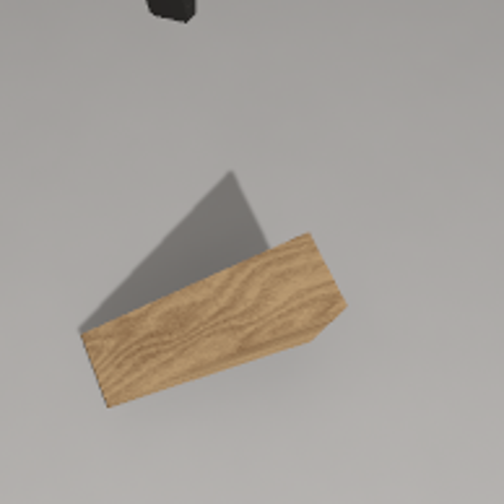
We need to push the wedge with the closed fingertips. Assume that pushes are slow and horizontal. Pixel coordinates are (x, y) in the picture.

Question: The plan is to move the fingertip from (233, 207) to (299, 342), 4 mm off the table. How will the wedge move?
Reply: It slides, and turns clockwise by about 40° (seen from above).

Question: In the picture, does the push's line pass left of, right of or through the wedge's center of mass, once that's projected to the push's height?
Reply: Right of it

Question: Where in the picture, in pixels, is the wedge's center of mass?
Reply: (232, 318)

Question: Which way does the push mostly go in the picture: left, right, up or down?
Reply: down
